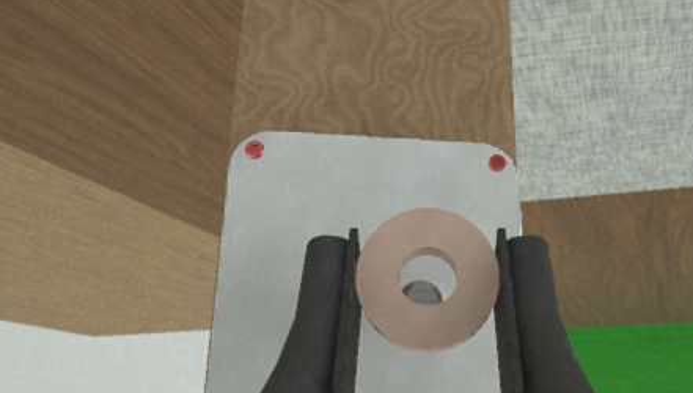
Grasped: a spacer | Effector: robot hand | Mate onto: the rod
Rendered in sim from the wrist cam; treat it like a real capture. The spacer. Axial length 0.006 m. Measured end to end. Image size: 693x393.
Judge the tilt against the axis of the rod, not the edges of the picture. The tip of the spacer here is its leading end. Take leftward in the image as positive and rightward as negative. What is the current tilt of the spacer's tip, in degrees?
-8.2°
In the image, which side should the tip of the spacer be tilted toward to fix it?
Left
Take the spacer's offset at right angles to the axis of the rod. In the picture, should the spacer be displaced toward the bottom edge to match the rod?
Yes
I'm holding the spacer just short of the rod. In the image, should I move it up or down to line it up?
down
